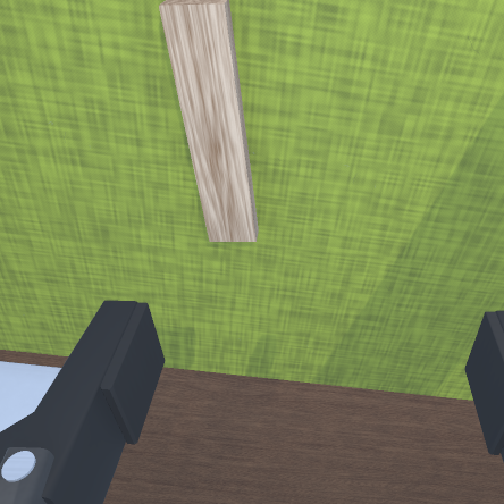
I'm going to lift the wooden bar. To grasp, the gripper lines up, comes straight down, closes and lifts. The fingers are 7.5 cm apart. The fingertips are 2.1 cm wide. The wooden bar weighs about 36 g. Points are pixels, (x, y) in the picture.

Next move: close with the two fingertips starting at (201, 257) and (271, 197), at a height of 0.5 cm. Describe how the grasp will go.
It slips out as the fingers close.
